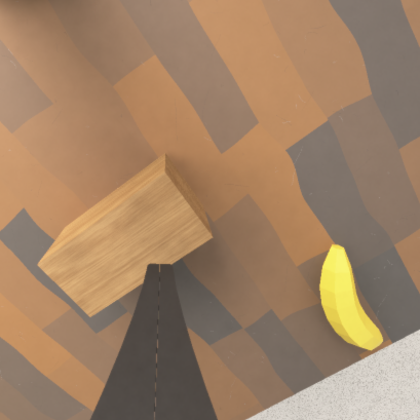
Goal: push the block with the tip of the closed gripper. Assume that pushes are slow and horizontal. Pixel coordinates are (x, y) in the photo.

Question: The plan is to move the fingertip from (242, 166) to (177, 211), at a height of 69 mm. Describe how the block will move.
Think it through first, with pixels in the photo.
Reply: In the photo, it goes mostly left.
The center of mass is at (129, 231). Projected to the push's height, it's at (125, 247).
The push's line passes through the center of mass.
Pushing left, through the center of mass, slides it with almost no turn.
Answer: It slides along with almost no turn.
